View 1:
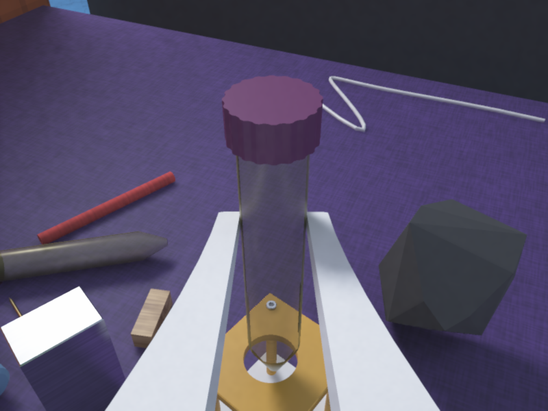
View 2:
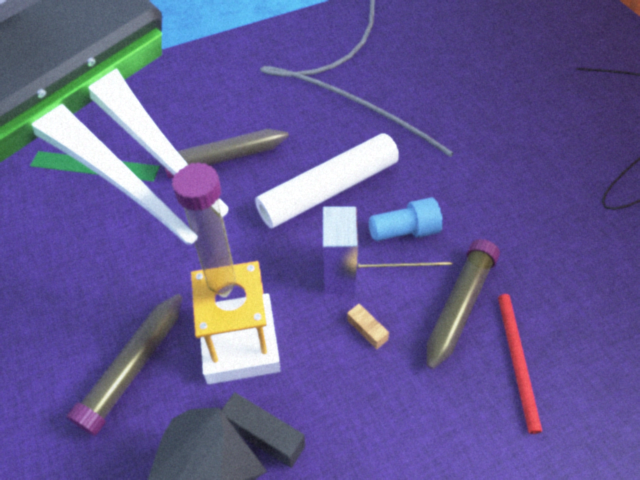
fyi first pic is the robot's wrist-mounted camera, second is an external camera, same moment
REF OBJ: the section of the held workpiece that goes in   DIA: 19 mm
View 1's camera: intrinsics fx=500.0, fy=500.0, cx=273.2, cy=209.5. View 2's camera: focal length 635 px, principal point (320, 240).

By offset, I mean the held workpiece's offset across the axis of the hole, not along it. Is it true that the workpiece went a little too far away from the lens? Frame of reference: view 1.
No

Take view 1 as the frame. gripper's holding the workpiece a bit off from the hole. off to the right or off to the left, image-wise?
to the right

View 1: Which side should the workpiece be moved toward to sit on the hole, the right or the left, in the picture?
left
